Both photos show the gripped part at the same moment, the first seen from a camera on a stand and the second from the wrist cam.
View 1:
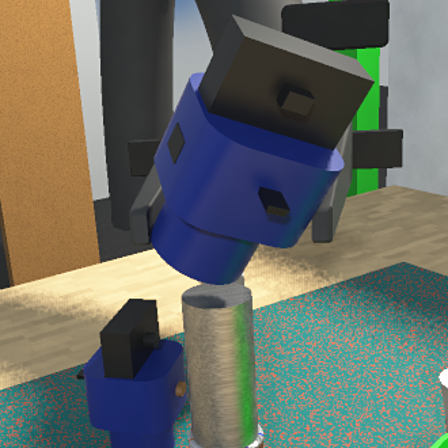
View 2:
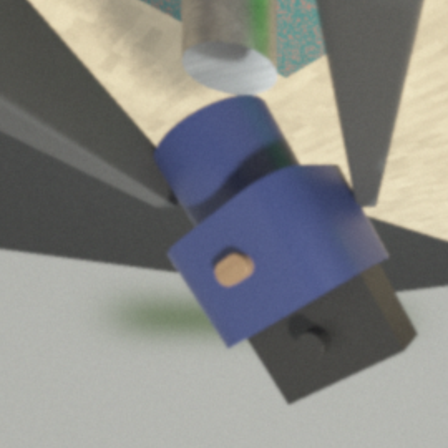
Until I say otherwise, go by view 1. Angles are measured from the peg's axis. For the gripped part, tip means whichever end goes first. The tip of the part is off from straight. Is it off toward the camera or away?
away

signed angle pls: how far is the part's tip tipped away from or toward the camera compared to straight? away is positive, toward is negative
+16°

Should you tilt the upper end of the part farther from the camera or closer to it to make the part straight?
farther

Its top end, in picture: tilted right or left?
right

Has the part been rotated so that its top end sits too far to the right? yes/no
yes

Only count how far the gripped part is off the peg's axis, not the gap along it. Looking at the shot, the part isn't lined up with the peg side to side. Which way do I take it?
Right
